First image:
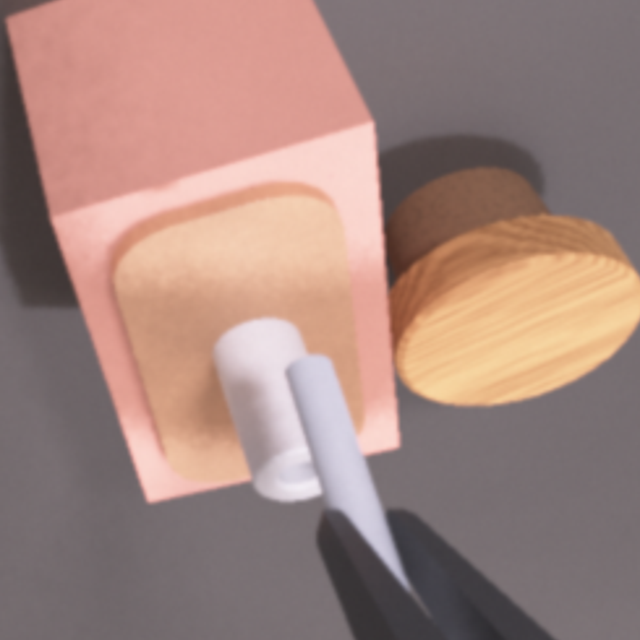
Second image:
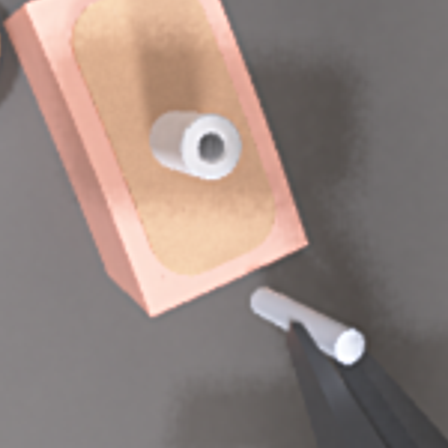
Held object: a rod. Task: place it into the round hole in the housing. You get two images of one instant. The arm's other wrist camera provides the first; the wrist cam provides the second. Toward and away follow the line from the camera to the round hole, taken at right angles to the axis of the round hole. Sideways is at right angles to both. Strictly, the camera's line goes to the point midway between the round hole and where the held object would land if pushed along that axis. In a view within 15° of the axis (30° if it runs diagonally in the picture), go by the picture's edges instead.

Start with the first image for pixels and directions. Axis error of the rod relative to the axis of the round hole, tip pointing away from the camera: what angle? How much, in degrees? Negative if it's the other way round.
-1
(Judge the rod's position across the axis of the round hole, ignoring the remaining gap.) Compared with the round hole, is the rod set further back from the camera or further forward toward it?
Further forward
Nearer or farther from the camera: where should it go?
farther
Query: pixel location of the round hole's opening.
x=300, y=476
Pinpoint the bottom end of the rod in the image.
x=308, y=368
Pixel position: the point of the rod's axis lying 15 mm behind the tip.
x=342, y=473
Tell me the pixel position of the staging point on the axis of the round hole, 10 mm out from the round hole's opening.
x=321, y=536
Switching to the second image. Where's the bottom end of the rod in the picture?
x=262, y=300
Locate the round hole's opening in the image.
x=212, y=146
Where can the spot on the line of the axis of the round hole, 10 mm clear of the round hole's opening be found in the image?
x=229, y=150
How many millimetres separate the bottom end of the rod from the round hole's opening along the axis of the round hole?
5.4 mm
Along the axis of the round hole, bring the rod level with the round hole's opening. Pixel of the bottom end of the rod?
x=253, y=294
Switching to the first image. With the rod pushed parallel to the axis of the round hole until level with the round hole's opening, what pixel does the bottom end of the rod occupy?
x=295, y=335
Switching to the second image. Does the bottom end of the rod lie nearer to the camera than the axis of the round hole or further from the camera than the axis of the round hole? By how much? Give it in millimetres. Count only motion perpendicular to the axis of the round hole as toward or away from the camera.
20.0 mm further
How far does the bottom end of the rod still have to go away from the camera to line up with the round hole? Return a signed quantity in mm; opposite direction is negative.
-20.0
